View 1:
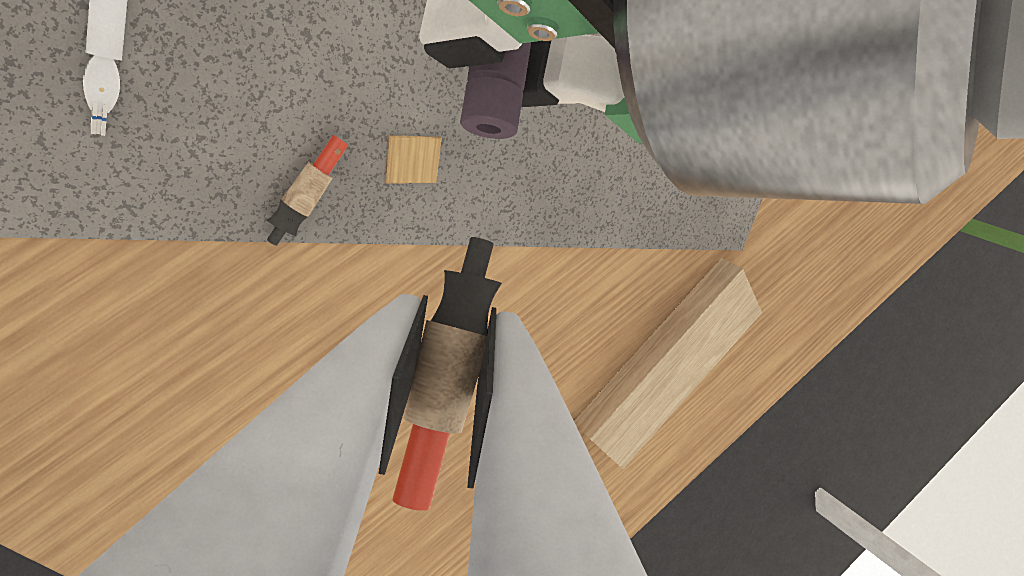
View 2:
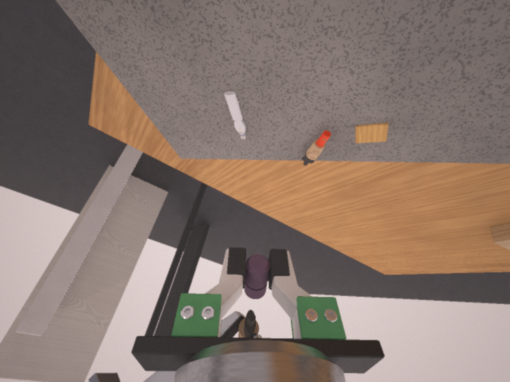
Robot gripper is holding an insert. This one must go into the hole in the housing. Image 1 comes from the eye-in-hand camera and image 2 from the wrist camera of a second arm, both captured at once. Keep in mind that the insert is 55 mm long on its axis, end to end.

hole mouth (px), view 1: (488, 128)
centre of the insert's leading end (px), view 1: (482, 240)
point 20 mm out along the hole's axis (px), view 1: (473, 220)
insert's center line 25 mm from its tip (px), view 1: (450, 358)
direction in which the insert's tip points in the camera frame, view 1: [0.26, -0.96, 0.08]
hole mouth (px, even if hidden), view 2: (255, 289)
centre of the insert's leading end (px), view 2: (251, 317)
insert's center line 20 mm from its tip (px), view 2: (248, 328)
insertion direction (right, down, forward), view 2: [0.06, -0.80, -0.60]
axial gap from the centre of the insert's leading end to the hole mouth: 24.4 mm
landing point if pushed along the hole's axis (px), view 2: (254, 295)
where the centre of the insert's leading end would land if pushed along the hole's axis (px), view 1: (500, 126)
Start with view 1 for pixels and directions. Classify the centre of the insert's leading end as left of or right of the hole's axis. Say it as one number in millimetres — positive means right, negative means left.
2.4
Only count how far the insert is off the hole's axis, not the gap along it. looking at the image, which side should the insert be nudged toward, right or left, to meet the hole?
left
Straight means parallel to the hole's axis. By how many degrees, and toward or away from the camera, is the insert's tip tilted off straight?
2.1 degrees, toward the camera.
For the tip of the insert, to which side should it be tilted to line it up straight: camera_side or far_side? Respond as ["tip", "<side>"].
["tip", "far_side"]
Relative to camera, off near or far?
Near
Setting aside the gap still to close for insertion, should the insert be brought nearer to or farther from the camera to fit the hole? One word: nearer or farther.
farther
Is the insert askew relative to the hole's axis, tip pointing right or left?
right
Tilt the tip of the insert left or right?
Left
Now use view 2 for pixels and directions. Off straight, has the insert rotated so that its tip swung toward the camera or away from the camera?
Toward the camera
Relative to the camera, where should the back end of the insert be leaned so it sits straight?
Toward the camera
